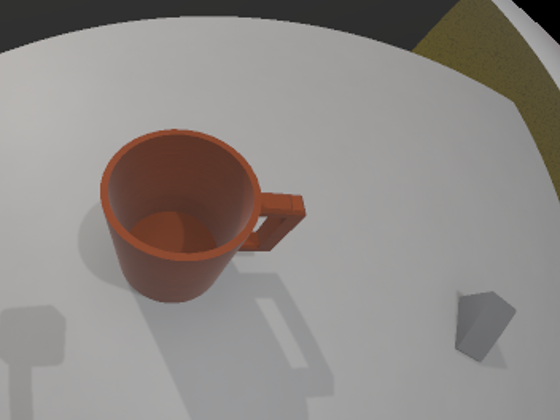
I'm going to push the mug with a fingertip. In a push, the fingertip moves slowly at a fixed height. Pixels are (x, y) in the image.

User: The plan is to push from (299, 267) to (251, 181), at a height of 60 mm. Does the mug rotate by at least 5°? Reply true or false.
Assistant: true
